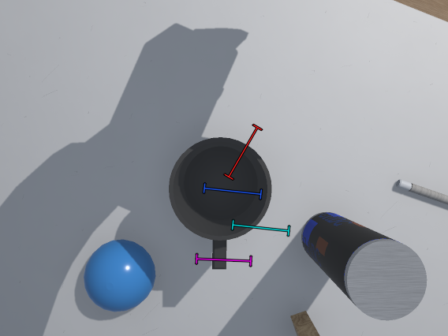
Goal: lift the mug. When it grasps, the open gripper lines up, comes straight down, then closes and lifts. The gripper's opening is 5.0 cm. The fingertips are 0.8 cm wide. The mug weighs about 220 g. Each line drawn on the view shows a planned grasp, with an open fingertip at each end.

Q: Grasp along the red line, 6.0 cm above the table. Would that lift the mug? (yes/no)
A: yes
